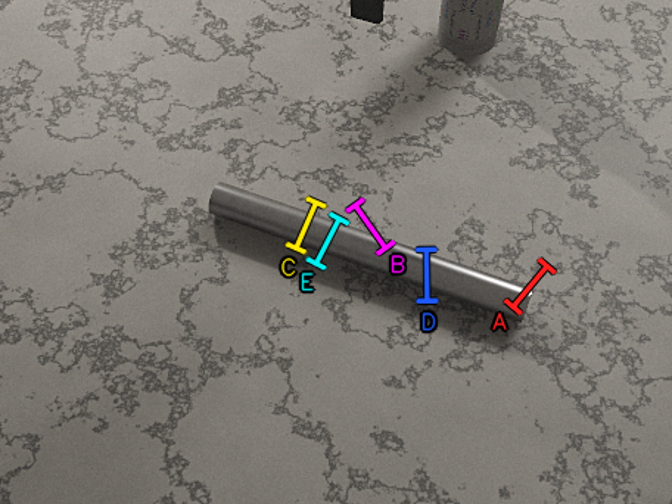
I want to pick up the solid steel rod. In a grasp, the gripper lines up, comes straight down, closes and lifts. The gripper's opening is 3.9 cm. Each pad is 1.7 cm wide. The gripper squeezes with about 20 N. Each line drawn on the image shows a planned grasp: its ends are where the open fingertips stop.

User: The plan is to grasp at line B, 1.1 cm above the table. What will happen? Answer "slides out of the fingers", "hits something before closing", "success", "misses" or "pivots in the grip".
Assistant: hits something before closing
